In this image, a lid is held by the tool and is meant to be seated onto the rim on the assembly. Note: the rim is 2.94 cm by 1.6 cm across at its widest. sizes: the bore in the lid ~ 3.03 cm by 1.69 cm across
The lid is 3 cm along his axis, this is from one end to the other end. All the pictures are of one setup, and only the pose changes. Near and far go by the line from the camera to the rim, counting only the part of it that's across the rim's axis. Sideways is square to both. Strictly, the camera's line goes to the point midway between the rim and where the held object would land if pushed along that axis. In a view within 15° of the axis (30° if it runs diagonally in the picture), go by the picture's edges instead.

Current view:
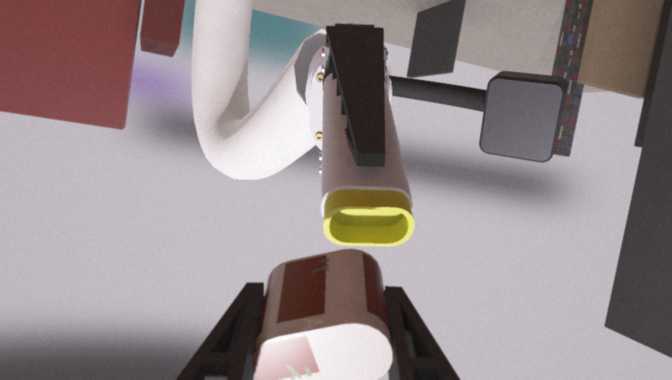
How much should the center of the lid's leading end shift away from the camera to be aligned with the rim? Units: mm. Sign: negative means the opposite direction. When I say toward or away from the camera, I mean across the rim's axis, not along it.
1
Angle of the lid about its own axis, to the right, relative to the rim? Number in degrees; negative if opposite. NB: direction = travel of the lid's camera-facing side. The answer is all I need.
-16
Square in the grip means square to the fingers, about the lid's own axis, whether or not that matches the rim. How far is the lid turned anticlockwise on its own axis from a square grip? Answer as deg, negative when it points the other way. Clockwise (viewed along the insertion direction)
16
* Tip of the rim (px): (368, 226)
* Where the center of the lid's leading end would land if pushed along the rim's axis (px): (325, 226)
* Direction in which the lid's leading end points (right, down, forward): [-0.01, -0.46, 0.89]

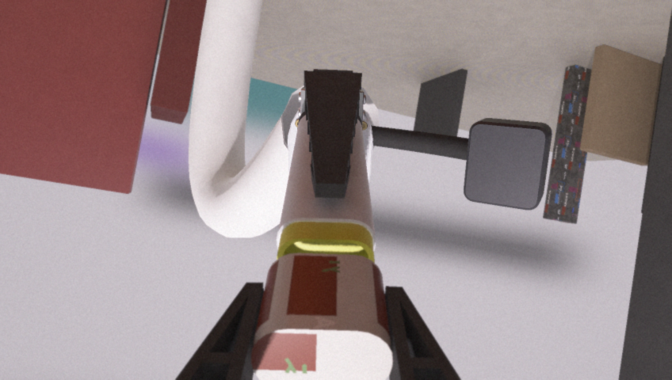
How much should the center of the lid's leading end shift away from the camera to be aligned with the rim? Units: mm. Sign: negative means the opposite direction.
0
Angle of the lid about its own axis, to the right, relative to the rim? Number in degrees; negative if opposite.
0
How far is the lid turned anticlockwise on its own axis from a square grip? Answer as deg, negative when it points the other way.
0
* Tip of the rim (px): (325, 261)
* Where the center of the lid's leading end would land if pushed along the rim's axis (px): (325, 263)
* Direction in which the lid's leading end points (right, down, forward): [0.00, -0.46, 0.89]

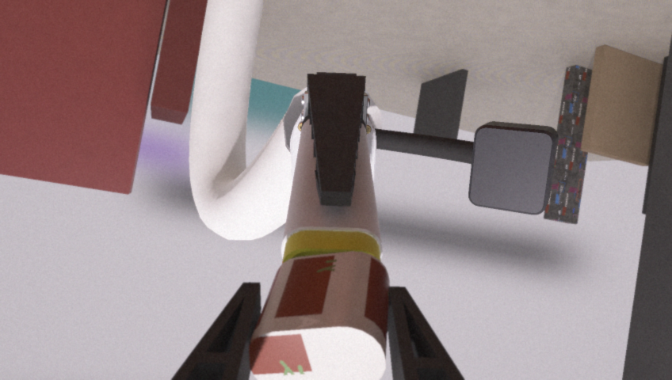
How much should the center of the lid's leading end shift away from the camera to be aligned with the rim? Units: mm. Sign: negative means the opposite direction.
0
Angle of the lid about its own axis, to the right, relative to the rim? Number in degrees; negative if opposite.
-14
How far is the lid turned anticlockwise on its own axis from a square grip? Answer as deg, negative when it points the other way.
14
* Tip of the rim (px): (331, 271)
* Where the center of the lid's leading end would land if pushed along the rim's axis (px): (332, 271)
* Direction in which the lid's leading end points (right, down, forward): [0.11, -0.45, 0.88]

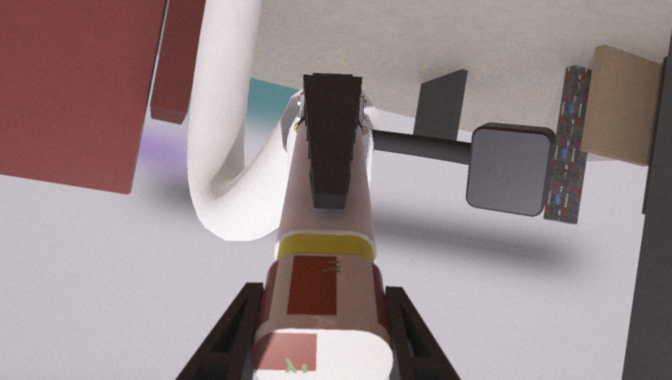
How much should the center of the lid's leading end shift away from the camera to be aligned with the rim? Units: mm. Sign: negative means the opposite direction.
0
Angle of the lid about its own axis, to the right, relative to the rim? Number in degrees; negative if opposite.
0
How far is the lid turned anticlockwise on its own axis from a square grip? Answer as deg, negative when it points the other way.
0
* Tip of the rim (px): (324, 275)
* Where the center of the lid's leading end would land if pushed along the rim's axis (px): (324, 275)
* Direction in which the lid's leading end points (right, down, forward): [-0.01, -0.46, 0.89]

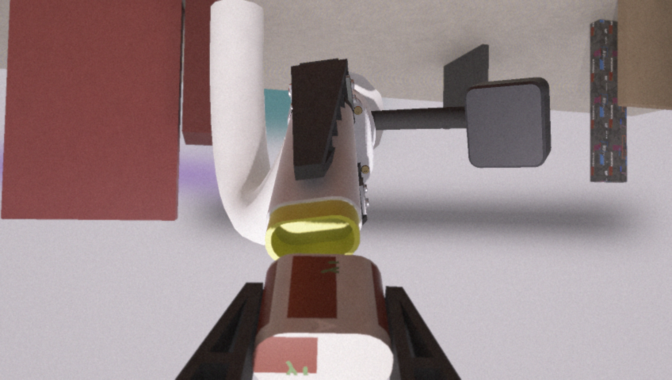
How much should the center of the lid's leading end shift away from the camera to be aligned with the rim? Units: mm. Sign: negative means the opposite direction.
-3
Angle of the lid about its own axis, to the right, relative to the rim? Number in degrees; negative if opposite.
10
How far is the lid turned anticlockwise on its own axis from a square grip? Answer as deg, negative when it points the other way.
0
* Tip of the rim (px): (312, 240)
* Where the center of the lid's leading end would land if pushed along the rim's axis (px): (324, 250)
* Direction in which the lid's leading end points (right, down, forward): [-0.02, -0.49, 0.87]

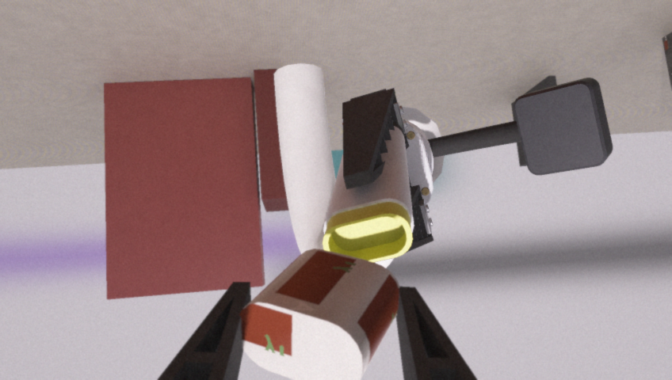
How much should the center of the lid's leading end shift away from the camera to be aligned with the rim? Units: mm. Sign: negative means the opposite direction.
-2
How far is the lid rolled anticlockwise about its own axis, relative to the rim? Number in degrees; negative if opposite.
-20
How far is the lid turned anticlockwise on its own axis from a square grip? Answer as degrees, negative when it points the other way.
0
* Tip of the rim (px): (367, 241)
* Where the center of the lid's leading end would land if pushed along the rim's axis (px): (351, 244)
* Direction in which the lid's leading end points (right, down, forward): [0.39, -0.32, 0.86]

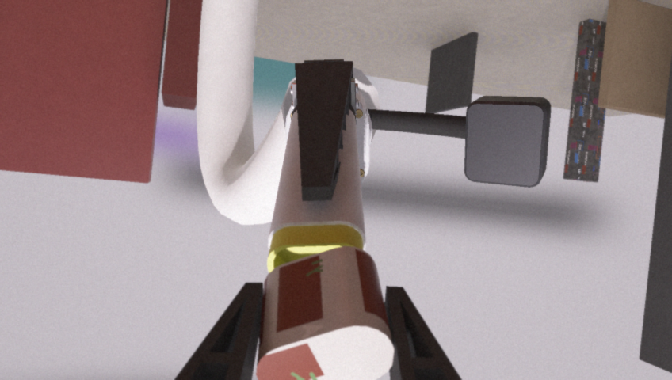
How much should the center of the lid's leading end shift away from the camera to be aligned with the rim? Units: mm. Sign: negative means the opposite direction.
3
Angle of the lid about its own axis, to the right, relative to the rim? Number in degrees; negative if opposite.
-17
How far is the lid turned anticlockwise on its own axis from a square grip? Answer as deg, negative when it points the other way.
21
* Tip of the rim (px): (316, 265)
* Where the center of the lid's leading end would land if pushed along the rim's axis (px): (321, 258)
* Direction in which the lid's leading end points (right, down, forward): [-0.07, -0.50, 0.86]

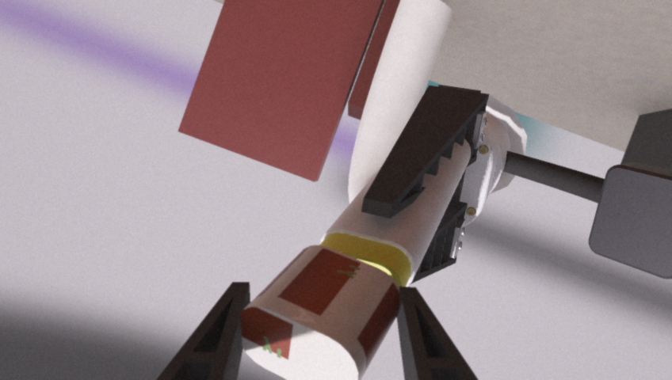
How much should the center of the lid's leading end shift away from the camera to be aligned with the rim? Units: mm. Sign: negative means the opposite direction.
2
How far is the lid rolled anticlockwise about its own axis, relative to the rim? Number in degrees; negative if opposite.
-6
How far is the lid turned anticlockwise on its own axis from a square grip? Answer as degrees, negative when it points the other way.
-7
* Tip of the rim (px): (353, 278)
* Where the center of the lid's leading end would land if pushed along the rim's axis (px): (354, 272)
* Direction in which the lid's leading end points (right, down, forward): [0.42, -0.39, 0.81]
